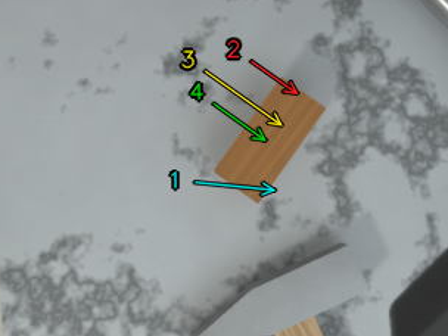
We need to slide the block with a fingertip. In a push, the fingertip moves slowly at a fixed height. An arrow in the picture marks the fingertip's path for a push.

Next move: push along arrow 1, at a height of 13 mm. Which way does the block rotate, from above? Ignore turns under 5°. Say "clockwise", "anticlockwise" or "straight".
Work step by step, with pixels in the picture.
The push goes from (194, 182) to (273, 190).
In the picture, it goes mostly right.
The center of mass is at (268, 141).
The push's line passes below the center of mass.
Pushing right, below the center of mass, turns it counterclockwise.
Answer: anticlockwise
